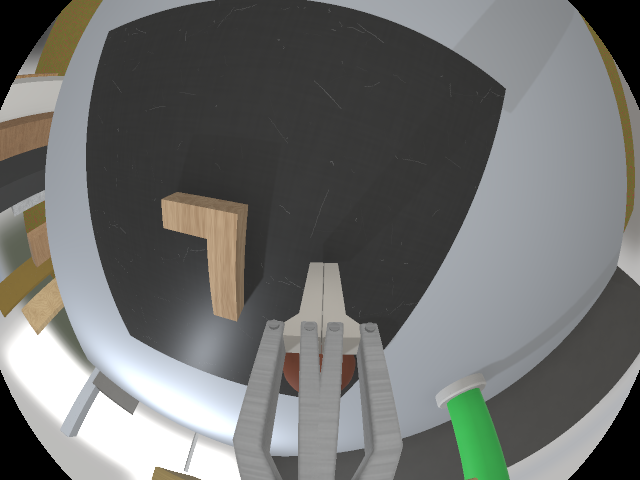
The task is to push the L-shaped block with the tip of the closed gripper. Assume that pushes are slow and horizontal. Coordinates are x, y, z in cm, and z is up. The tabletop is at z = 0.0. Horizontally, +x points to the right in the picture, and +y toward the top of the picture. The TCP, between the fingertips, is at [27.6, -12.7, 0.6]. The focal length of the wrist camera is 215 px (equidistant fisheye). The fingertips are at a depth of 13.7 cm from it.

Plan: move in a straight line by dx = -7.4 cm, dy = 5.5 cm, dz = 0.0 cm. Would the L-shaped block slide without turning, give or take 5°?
No.
